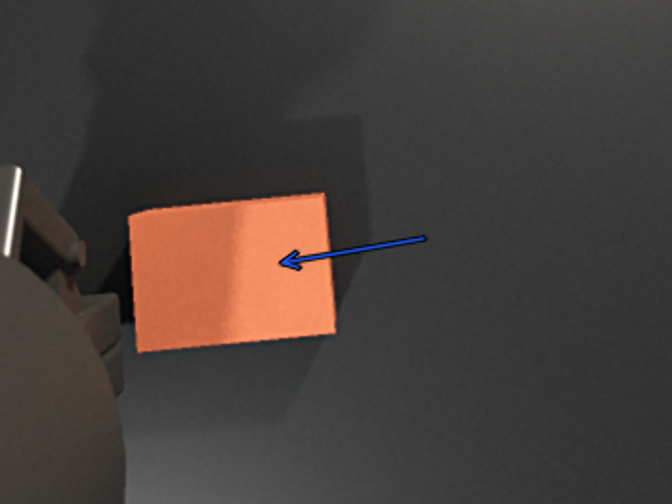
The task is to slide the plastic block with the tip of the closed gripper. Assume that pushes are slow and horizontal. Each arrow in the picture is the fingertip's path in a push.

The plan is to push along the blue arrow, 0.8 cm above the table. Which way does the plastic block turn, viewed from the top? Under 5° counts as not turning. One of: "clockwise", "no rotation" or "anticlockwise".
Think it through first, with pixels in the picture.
The push goes from (424, 238) to (282, 262).
In the picture, it goes mostly left.
The center of mass is at (236, 267).
The push's line passes through the center of mass.
Pushing left, through the center of mass, slides it with almost no turn.
Answer: no rotation
